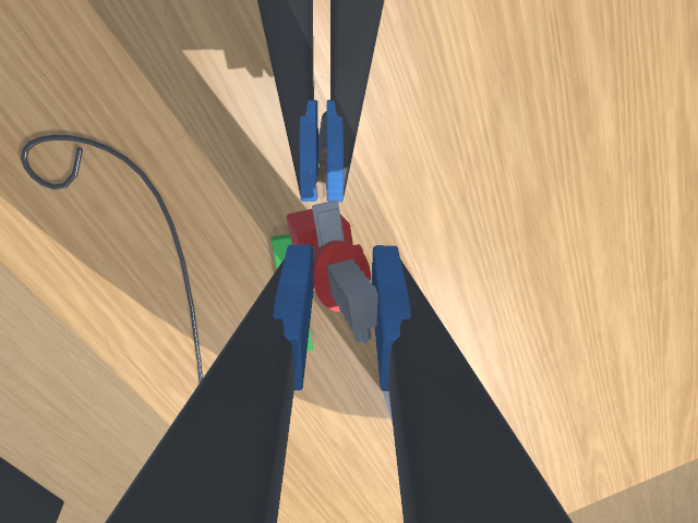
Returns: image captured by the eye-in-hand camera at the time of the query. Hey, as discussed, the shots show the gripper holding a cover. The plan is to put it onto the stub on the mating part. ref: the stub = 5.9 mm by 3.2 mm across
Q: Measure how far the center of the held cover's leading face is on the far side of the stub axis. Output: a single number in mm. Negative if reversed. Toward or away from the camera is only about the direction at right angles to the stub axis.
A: 3

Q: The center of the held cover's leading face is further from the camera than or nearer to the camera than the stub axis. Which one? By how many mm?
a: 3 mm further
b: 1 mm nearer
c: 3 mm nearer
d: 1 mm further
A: a

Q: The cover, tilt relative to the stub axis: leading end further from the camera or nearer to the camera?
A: Further

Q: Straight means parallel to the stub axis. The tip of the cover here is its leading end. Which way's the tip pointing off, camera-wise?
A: Away from the camera.

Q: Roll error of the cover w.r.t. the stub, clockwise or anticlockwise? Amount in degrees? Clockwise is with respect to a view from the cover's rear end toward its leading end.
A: Anticlockwise, 8°

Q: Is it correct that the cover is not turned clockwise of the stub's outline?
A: Yes

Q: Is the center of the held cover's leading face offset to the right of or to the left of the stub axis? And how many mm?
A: 0 mm

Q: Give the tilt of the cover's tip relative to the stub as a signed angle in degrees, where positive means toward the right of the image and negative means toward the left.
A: -15°

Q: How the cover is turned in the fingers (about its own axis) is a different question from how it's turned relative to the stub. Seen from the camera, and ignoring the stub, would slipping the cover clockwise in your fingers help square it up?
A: Yes

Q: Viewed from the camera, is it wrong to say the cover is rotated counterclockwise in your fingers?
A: No
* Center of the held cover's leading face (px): [314, 235]
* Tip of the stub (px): [320, 189]
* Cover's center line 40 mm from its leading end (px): [359, 303]
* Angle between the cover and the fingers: 17°
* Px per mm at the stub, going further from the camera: 2.9
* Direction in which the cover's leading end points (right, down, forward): [-0.29, -0.38, 0.88]
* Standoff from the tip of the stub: 27 mm
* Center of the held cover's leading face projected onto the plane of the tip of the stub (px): [319, 199]
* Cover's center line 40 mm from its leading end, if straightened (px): [302, 325]
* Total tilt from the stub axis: 17°
